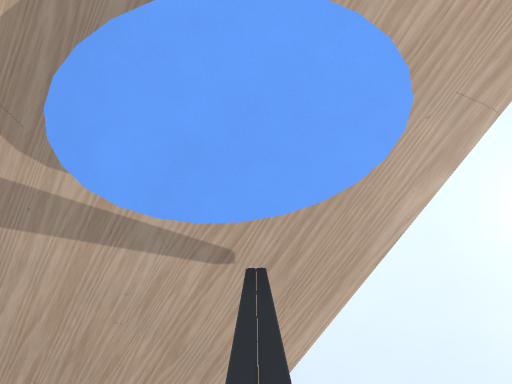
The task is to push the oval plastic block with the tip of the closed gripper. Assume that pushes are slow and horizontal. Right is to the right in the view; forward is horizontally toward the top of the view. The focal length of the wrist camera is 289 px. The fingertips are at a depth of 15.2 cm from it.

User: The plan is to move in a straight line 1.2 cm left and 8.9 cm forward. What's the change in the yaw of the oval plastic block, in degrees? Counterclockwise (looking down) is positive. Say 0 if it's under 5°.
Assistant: 0
